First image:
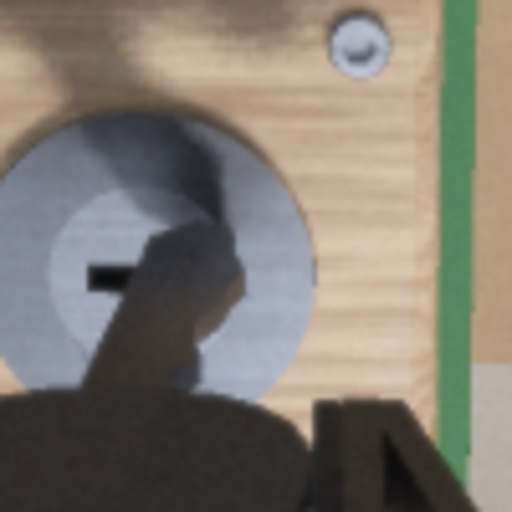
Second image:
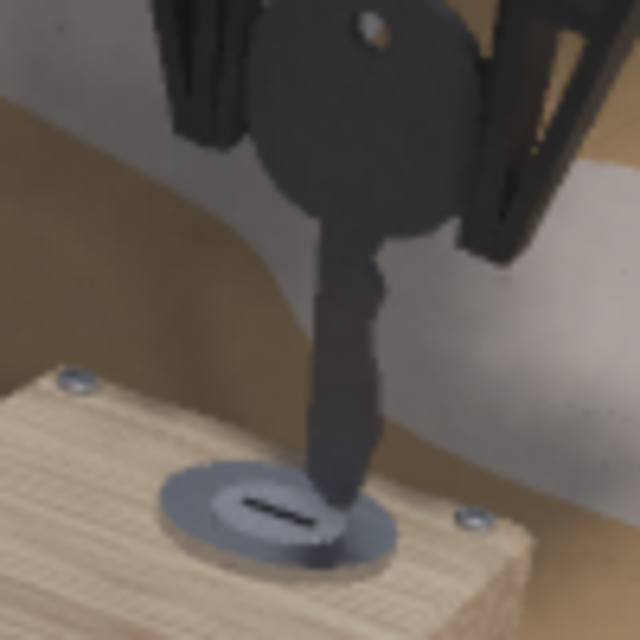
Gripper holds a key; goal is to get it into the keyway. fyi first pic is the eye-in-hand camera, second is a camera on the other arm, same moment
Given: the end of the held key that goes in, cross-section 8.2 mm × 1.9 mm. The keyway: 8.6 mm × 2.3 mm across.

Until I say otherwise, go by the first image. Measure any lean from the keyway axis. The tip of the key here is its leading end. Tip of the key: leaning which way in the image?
Right
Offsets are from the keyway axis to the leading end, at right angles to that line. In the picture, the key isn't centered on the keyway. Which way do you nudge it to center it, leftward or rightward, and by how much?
Leftward, 3.8 mm
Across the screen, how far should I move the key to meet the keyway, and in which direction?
3.8 mm to the left
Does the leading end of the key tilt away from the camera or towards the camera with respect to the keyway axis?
Towards
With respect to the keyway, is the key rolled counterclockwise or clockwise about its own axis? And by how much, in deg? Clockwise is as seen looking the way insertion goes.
0°
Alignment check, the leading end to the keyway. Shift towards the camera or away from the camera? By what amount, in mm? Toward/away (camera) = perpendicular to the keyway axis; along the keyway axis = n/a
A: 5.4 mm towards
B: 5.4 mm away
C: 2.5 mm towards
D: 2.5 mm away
B
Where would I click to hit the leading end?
[212, 233]
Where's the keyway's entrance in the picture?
[143, 278]
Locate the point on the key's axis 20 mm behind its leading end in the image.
[167, 341]
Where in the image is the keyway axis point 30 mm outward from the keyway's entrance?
[92, 424]
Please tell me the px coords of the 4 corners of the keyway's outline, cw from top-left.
[85, 262], [201, 264], [202, 294], [86, 292]
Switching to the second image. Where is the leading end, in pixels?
[342, 506]
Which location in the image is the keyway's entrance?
[279, 513]
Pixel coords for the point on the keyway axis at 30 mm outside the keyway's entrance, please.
[320, 240]
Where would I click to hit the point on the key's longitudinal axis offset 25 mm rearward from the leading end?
[357, 281]
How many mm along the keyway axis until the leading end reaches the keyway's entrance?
1.3 mm
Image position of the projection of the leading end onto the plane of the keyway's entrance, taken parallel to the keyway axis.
[340, 517]
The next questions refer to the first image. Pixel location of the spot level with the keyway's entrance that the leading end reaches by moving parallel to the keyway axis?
[214, 228]
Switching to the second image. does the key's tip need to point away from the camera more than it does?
no
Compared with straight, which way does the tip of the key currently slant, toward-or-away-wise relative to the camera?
Away from the camera
